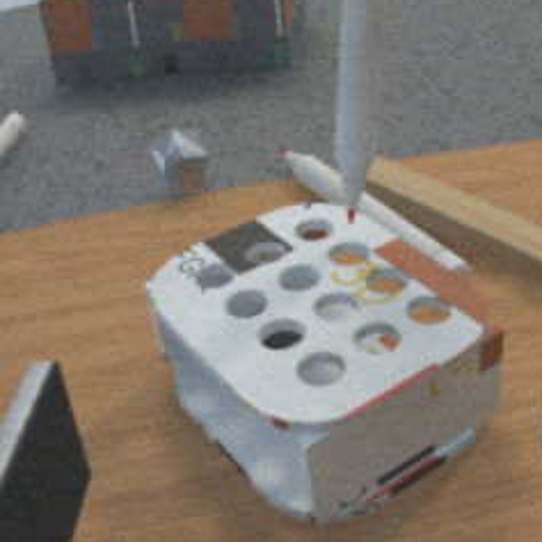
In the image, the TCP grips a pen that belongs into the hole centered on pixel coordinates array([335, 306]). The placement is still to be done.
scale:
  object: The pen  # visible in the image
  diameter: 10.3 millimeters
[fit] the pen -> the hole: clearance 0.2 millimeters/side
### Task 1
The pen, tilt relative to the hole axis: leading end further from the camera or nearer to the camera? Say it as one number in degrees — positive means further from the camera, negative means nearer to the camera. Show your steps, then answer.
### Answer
If it were straight, the pen would be seen about 58° from end-on
It's seen about 62° from end-on
Its top leans 62 - 58 = 4° further from the camera, so its leading end points nearer to the camera
=> -4

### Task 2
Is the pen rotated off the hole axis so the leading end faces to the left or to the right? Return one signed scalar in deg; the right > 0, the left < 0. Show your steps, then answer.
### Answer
Leading end at [350, 223]
50 mm back along its center line: [362, 40]
If it were straight, that would be at [338, 45]
The difference has a component of 24.2 px to the right
At about 4.22 px/mm, that's 24.2 / 4.22 = 5.7 mm
Its top leans asin(5.7 / 50) = 7° that way, so its leading end points to the left
=> -7

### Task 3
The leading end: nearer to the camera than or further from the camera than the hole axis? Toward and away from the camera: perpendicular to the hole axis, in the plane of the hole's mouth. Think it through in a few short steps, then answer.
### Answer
Leading end at [350, 223], hole at [335, 306]
Gap along the axis ≈ 4.0 mm
Pushed straight in, it lands at [351, 235]
Its miss has a component of 68.7 px further from the camera
Scale that way ≈ 2.27 px/mm
Offset = 68.7 / 2.27 = 30.3 mm
=> Further

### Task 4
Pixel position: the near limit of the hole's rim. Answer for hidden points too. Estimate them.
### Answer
[336, 320]

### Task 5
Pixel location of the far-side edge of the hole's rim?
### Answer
[335, 292]

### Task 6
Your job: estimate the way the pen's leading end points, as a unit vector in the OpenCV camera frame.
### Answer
[-0.07, 0.82, 0.56]
